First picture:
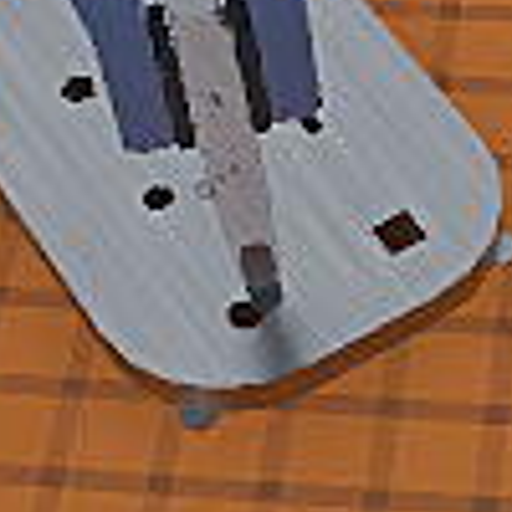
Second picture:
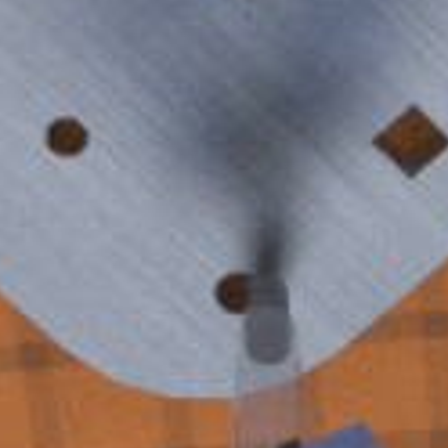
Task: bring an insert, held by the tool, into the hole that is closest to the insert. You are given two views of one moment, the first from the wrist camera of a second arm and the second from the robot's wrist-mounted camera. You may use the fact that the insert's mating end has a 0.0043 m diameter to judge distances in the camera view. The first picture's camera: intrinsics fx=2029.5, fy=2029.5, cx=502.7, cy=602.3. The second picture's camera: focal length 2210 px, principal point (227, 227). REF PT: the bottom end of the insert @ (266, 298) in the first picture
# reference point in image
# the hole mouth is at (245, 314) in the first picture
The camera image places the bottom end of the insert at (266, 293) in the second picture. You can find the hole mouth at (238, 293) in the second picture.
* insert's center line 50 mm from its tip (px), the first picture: (201, 37)
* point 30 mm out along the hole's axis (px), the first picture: (207, 155)
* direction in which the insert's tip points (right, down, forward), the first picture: [0.03, 0.40, 0.91]
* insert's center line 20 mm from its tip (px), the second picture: (269, 412)
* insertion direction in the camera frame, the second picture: [0.03, -0.43, 0.90]
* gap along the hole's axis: 2 mm
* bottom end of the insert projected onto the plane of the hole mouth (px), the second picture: (267, 282)
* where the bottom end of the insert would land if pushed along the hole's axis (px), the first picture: (269, 309)
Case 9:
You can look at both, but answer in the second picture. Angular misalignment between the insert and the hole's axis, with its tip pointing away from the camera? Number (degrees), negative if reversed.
-5
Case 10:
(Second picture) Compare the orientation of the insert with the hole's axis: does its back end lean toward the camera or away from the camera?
away
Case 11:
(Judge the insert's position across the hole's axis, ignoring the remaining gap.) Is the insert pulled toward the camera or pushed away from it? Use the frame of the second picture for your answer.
pulled
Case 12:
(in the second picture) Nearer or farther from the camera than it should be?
nearer
